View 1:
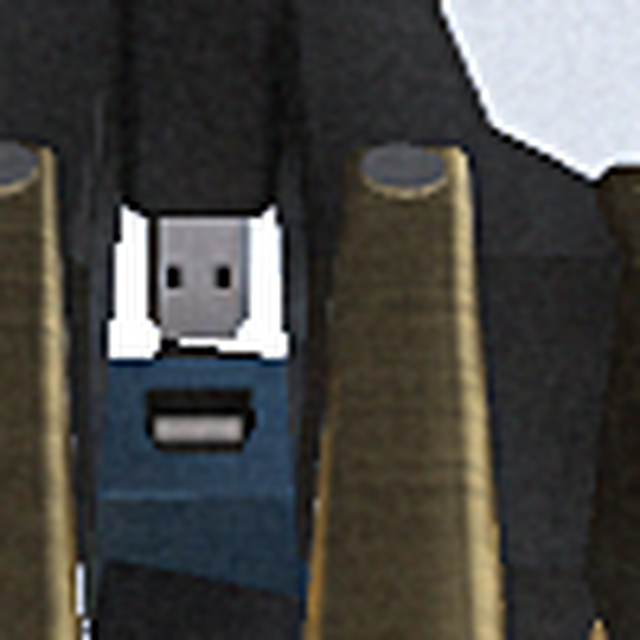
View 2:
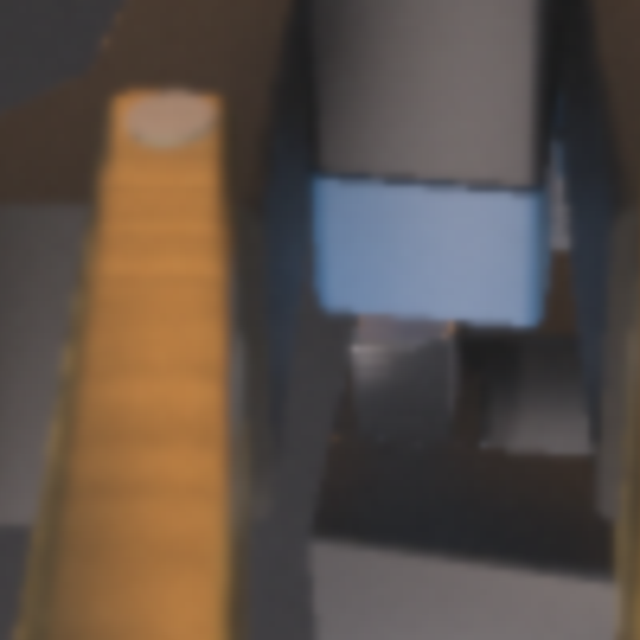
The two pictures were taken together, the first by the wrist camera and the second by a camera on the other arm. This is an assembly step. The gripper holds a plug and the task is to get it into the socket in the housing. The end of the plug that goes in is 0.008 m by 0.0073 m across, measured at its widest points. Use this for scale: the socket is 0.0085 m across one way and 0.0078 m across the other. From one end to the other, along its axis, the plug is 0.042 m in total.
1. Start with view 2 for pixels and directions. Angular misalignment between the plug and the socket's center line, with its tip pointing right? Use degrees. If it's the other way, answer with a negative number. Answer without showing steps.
0
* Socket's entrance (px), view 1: [199, 420]
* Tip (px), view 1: [198, 311]
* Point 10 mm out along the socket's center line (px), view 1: [200, 311]
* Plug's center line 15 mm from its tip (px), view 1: [200, 141]
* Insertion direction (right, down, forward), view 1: [-0.04, 0.92, 0.40]
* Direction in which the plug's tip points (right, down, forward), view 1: [-0.04, 0.92, 0.40]
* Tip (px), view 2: [406, 307]
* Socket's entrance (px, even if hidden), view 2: [443, 238]
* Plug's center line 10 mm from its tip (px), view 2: [409, 395]
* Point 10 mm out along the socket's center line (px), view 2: [444, 331]
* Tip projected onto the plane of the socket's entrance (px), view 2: [404, 234]
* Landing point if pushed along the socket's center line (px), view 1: [197, 395]
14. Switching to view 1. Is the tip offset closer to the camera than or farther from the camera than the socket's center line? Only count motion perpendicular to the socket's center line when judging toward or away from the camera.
Farther
